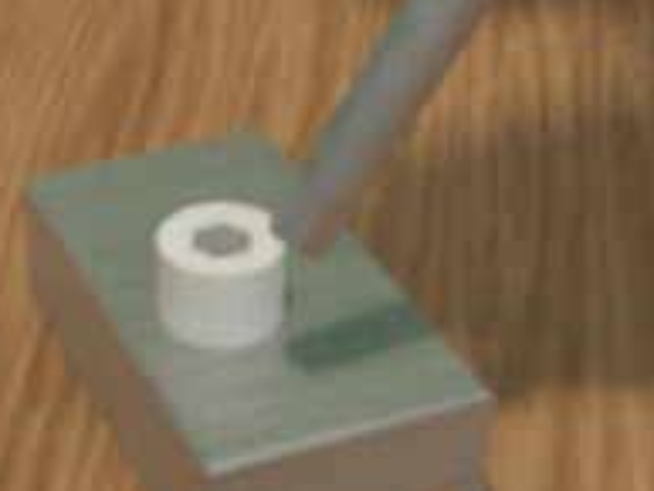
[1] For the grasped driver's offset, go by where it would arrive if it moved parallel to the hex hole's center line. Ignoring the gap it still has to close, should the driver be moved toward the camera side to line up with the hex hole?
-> No
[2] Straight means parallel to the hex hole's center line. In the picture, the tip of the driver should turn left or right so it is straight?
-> right
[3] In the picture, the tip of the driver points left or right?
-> left
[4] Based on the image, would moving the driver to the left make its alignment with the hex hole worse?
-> No
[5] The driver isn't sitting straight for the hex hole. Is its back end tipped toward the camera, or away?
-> Away
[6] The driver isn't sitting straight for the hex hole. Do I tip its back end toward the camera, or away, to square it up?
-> Toward
